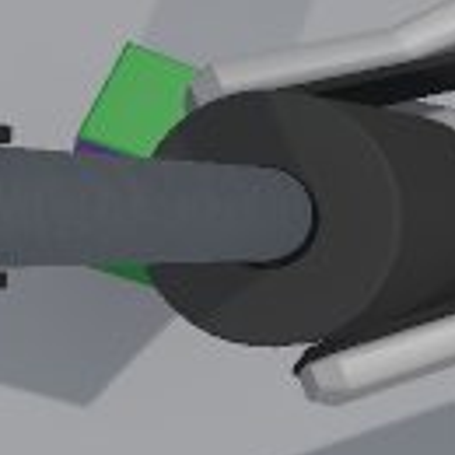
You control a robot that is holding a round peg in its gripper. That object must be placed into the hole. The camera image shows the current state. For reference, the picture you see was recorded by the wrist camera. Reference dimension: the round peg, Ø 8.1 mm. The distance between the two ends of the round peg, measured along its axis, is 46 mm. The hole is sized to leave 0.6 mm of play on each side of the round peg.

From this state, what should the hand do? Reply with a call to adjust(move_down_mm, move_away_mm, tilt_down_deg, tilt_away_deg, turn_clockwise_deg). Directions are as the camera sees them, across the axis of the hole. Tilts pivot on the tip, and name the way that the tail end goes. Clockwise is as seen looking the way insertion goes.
adjust(0.4, 0.3, 0, 0, 0)
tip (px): [264, 214]
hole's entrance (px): [266, 218]
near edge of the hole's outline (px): [319, 219]
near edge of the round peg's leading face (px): [312, 215]
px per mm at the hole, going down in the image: 11.3
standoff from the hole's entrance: 0.001 m
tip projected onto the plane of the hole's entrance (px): [269, 214]
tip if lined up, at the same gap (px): [260, 218]
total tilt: 0°
